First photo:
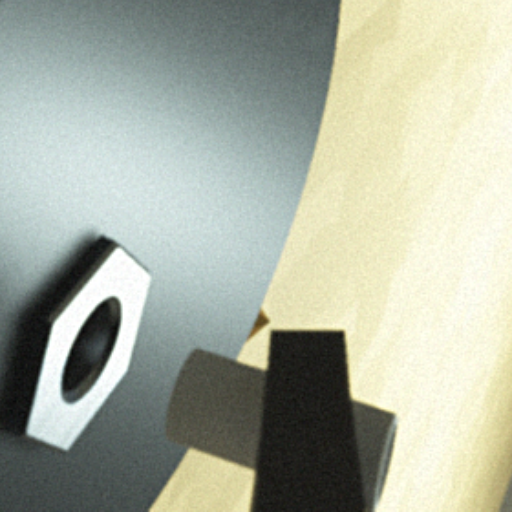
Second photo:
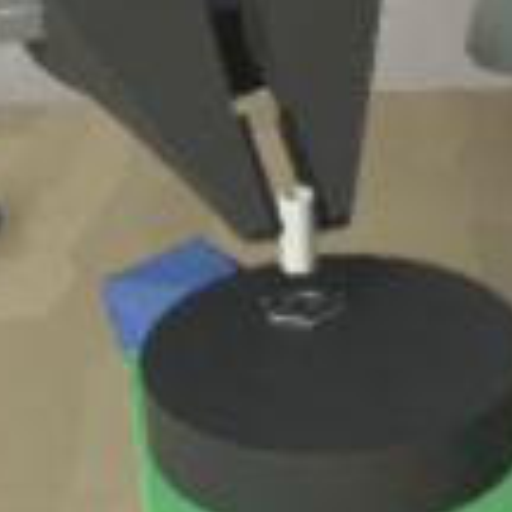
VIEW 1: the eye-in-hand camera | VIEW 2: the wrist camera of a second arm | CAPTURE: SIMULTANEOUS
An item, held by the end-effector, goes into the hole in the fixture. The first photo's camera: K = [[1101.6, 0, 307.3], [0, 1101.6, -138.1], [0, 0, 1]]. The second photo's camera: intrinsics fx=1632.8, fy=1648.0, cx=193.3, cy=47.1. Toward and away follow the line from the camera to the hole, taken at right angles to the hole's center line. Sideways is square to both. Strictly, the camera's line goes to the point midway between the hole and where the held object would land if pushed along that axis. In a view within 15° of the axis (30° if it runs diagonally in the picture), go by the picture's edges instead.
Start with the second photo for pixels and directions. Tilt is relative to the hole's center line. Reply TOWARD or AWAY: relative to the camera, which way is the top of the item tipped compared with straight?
TOWARD
